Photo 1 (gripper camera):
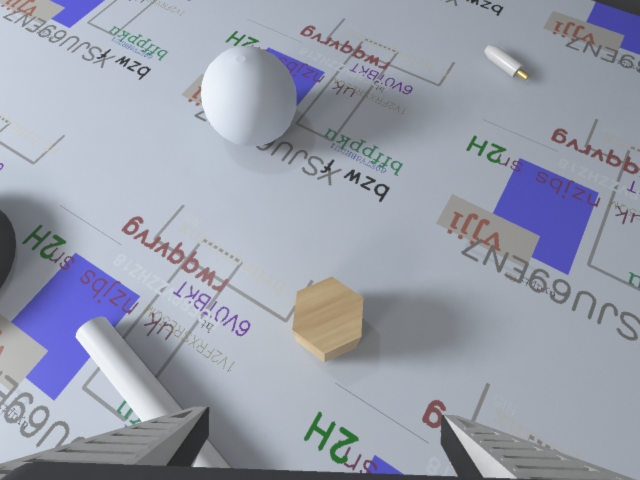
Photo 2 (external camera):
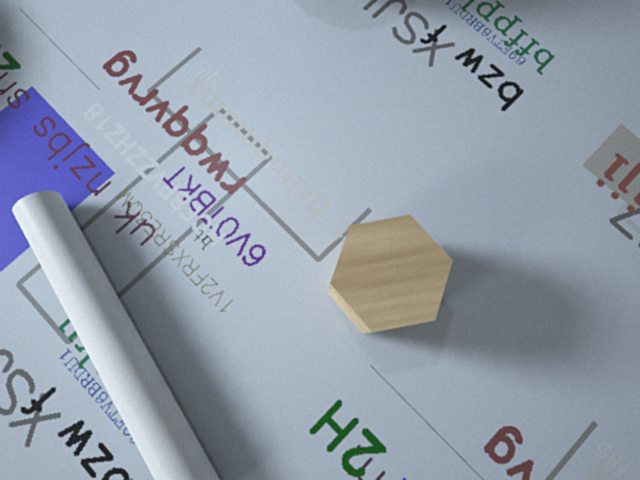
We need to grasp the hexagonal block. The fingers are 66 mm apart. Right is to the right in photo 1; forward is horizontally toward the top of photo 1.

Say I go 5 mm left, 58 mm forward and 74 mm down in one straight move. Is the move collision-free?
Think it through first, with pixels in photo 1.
Path of the gripper's tip: (324, 425) to (314, 297)
Height above the table: 138 mm to 64 mm
Nothing is in the way.
Answer: Yes
